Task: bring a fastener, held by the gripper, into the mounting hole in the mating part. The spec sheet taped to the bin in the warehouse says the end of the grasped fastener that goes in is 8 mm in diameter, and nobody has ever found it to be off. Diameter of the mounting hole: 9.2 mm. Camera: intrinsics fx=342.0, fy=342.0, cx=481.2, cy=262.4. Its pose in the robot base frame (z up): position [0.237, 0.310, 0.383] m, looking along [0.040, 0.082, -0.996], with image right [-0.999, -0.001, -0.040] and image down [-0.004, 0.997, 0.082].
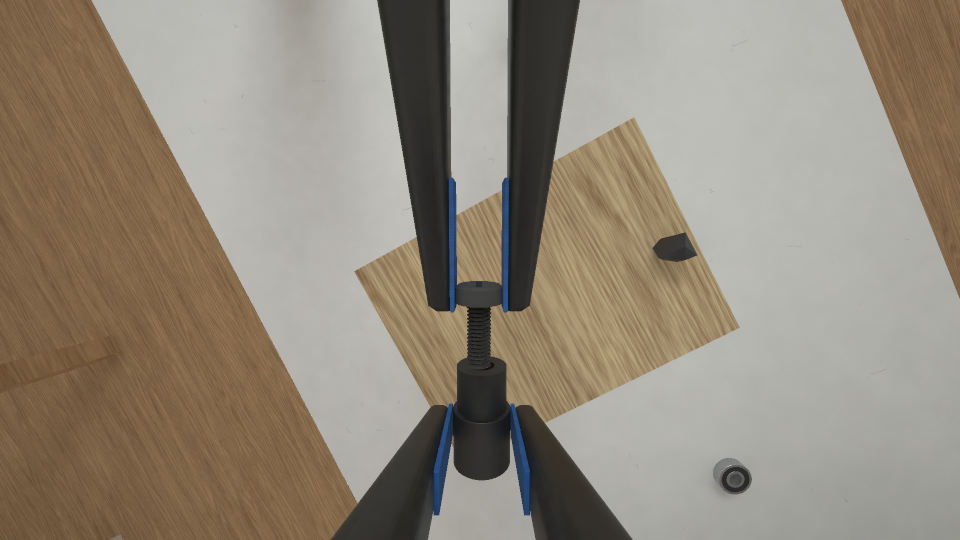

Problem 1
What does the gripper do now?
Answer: Shift the fastener 1.0 mm right and 9.5 mm farther from the camera. Then guide it straight in.
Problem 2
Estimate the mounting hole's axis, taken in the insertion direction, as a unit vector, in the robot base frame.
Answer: [0.00, 1.00, -0.03]
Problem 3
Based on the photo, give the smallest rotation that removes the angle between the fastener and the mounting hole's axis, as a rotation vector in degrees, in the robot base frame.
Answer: [0, 0, 0]
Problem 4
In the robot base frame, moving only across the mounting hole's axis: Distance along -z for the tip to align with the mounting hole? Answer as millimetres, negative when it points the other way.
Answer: 9.6
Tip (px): (478, 365)
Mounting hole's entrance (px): (481, 365)
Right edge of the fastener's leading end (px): (490, 365)
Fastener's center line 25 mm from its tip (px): (479, 290)
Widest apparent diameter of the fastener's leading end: 23 px
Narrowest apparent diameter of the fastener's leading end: 9 px
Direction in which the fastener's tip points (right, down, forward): [0.00, 0.99, 0.11]
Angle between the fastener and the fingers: 0°
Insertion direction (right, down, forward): [0.00, 0.99, 0.11]
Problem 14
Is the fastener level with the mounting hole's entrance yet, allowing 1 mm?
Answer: No
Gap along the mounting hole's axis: 4.0 mm
